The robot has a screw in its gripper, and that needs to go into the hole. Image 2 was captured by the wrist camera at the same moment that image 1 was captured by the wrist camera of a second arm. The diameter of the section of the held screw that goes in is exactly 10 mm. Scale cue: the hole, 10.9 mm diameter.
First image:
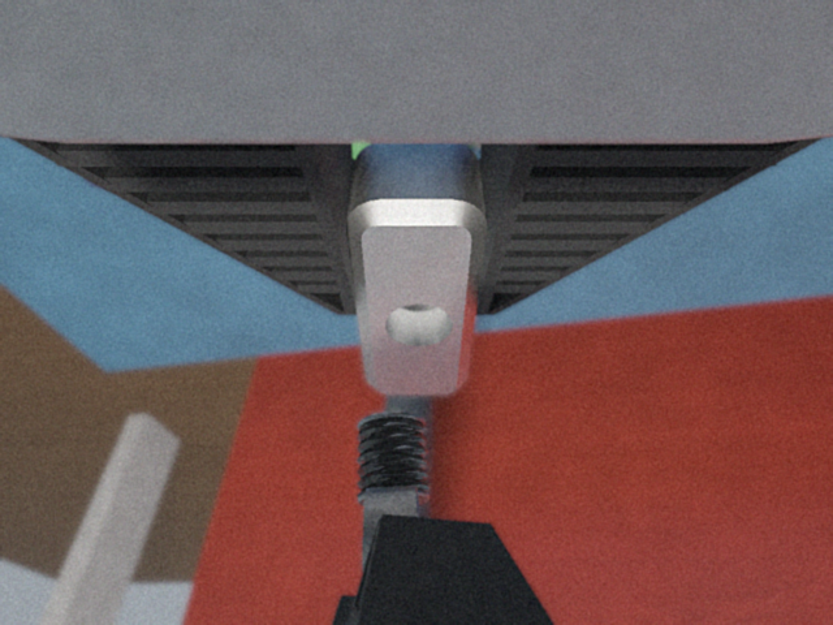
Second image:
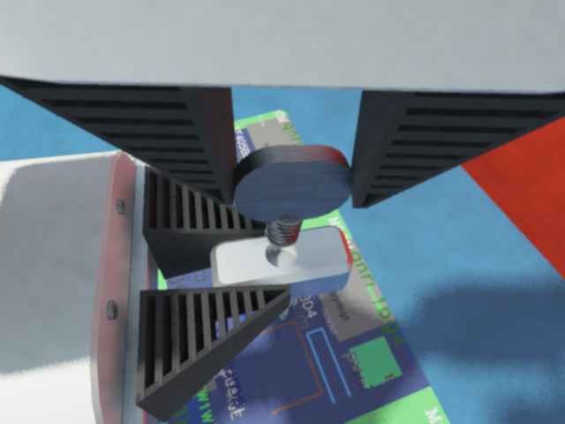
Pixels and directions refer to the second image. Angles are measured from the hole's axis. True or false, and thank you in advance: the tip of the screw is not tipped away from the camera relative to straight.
True
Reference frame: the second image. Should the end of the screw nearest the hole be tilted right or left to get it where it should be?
right
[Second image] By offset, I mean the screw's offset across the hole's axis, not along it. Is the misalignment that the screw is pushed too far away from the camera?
No
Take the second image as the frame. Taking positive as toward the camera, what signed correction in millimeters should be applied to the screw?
-4 mm
